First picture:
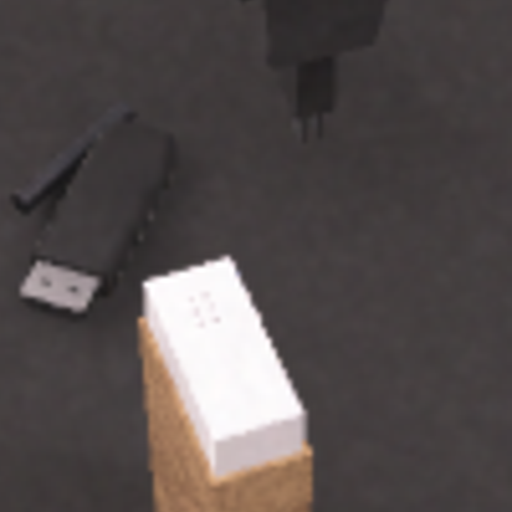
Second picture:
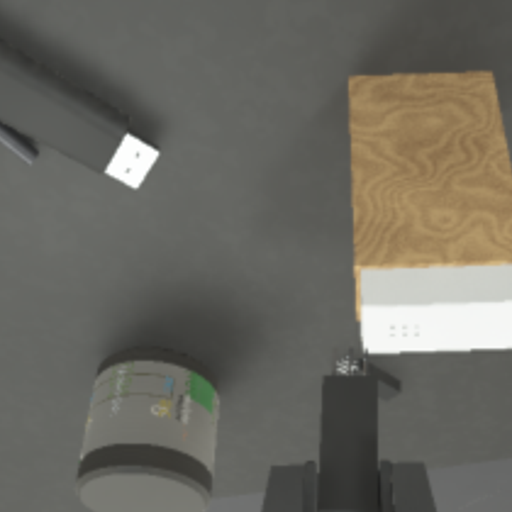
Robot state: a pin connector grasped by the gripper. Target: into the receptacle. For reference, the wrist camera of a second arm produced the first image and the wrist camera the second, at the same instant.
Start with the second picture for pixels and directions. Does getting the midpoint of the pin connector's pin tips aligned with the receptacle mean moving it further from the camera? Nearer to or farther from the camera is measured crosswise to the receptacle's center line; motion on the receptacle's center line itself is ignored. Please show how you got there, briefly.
The second picture: leading end at [350, 353], receptacle at [404, 331]
The first picture: leading end at [306, 129], receptacle at [203, 309]
Let g be the gap along the axis, d the offset away from the second picture's camera, and s the offset to the right in the second picture
s ≈ -10.2 mm
In the second picture it looks 2.8 mm out along the axis: 0.77 g + 0.63 d + 0.03 s = 2.8
In the first picture it looks 17.3 mm across the axis (right is positive): -0.94 d + 0.34 s = 17.3
Solving: g = 22.1 mm, d = -22.1 mm
=> yes
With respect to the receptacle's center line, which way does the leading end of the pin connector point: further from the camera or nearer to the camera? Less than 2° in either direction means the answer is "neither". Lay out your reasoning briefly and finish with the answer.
Leading end at [350, 353]
20 mm back along its center line: [349, 458]
If it were straight, that would be at [353, 459]
The difference has a component of 0.4 px nearer to the camera
At about 3.23 px/mm, that's 0.4 / 3.23 = 0.1 mm
Its tail end leans asin(0.1 / 20) = 0° that way
=> neither
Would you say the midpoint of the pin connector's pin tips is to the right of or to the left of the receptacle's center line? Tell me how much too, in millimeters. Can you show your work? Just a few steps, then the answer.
Leading end at [350, 353], receptacle at [404, 331]
Gap along the axis ≈ 22.1 mm
Pushed straight in, it lands at [348, 256]
Its miss has a component of 52.2 px to the left
Scale that way ≈ 5.12 px/mm
Offset = 52.2 / 5.12 = 10.2 mm
=> left, 10.2 mm
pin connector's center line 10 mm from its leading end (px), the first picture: [306, 80]
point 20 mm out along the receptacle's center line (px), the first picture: [199, 226]
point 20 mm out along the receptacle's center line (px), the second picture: [411, 411]
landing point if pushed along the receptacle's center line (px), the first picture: [304, 223]
